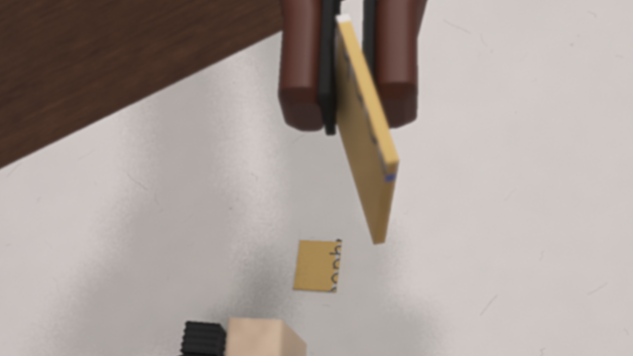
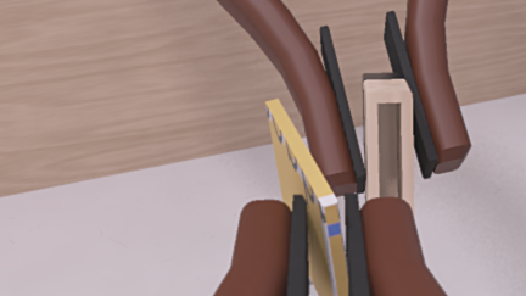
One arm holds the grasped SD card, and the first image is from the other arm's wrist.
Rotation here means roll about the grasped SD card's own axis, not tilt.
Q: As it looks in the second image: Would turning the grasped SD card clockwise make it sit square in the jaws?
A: yes

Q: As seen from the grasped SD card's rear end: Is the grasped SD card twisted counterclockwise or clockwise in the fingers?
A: counterclockwise
